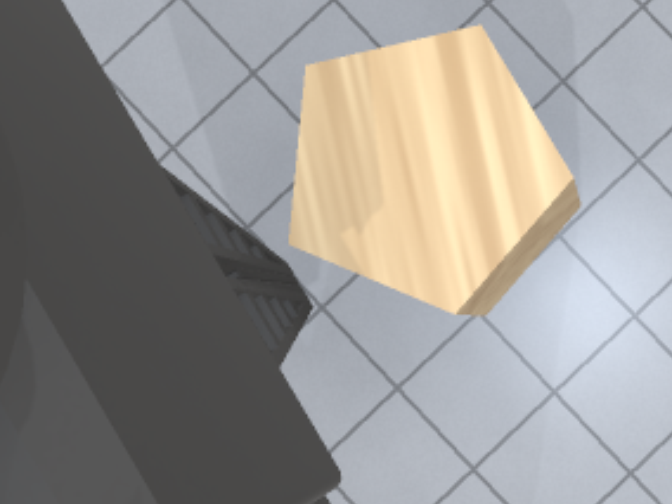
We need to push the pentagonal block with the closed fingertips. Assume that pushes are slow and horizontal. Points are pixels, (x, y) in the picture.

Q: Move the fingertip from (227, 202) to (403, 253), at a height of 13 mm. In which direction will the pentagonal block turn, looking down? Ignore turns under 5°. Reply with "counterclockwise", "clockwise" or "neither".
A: counterclockwise
